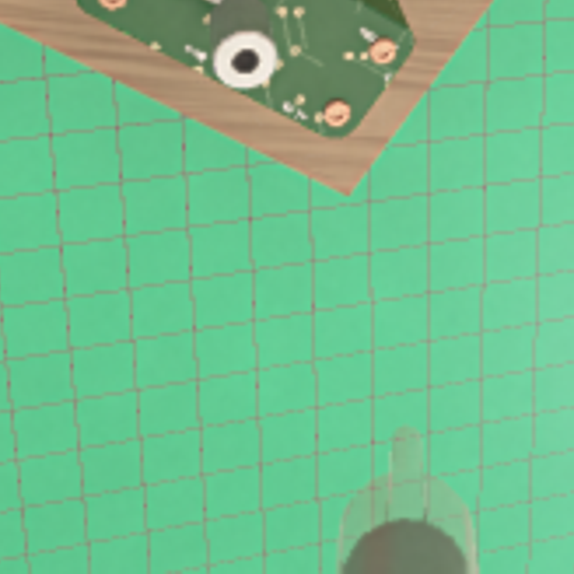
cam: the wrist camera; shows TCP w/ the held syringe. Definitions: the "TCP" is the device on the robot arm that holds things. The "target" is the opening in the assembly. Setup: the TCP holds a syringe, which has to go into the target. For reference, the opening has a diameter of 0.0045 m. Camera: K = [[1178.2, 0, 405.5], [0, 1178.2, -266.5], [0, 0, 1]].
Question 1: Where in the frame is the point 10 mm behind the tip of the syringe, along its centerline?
(406, 500)
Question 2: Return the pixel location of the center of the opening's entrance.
(245, 61)
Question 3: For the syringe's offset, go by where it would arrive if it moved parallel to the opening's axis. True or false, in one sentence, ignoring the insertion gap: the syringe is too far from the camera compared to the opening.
True, it is too far from the camera.
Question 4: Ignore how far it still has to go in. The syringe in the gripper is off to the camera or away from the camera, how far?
Away from the camera, 9.8 mm.
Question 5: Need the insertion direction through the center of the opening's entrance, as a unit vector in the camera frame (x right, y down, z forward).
[-0.21, -0.25, 0.94]
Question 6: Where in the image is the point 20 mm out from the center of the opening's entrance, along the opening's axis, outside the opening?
(257, 133)
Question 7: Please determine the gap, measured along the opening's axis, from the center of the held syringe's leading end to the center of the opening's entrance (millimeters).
67.6 mm
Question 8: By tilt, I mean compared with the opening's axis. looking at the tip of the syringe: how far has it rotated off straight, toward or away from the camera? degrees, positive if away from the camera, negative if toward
+17°
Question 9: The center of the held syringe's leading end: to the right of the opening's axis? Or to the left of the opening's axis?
Right
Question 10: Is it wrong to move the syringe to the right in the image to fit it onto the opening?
Yes
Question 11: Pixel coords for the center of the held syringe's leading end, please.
(406, 440)
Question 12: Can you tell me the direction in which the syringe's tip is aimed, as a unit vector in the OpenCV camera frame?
[0.00, 0.00, 1.00]
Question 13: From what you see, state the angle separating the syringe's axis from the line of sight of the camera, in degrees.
31°
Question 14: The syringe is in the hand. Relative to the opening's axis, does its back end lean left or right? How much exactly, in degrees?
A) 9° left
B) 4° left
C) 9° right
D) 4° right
A
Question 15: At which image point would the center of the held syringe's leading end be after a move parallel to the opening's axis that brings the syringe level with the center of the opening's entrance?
(317, 98)
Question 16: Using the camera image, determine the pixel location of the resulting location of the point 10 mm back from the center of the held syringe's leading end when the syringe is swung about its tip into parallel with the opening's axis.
(427, 522)
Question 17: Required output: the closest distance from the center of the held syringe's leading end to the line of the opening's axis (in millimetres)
13.9 mm
